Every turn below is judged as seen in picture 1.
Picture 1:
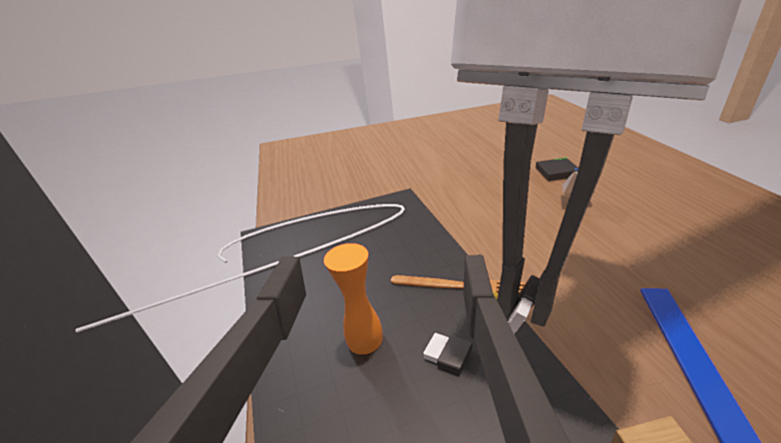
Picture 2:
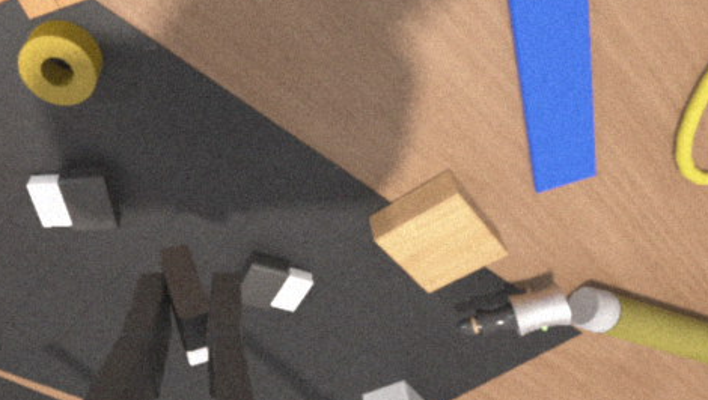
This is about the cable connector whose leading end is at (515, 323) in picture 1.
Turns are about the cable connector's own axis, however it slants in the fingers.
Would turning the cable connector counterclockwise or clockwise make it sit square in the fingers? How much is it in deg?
18.0° counterclockwise
